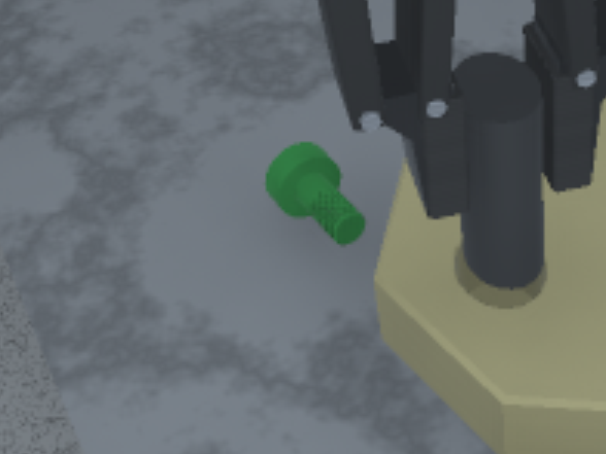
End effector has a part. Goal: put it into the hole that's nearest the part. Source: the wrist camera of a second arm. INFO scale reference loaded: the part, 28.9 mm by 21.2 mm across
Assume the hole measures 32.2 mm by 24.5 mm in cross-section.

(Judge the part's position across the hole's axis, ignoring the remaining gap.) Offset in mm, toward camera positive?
4.7 mm
